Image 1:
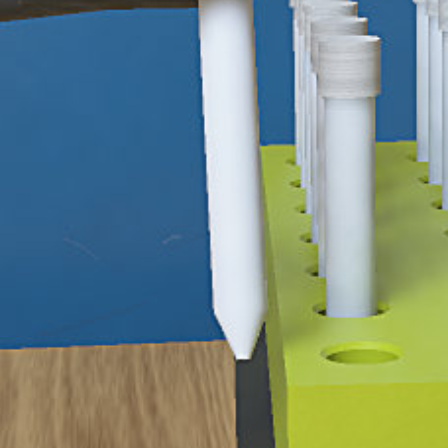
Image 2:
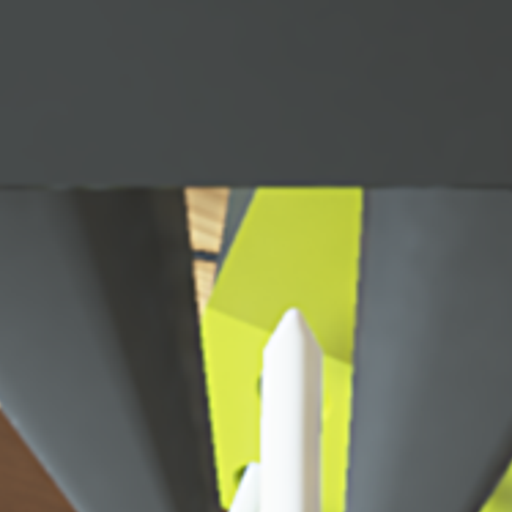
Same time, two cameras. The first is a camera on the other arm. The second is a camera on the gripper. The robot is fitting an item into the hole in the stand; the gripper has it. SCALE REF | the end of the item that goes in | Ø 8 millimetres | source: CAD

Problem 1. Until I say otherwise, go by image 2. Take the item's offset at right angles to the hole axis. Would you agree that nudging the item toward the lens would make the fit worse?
Yes
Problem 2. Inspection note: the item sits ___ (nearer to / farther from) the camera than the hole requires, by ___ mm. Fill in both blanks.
Nearer to, 17.5 mm
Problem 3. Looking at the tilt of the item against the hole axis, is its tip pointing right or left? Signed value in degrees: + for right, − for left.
-17
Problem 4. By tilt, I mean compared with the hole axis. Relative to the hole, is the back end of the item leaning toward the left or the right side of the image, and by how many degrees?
Toward the right side, 17 degrees
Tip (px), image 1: [243, 359]
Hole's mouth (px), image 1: [362, 352]
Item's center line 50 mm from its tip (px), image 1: [226, 19]
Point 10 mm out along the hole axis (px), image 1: [362, 287]
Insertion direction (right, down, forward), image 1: [0.04, 0.96, 0.29]
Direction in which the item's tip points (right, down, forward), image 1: [0.05, 1.00, 0.00]
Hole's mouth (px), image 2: [293, 397]
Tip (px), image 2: [294, 314]
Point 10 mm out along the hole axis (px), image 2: [274, 446]
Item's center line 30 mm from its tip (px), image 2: [291, 497]
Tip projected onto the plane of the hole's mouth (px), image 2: [295, 312]
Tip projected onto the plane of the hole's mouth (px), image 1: [243, 362]
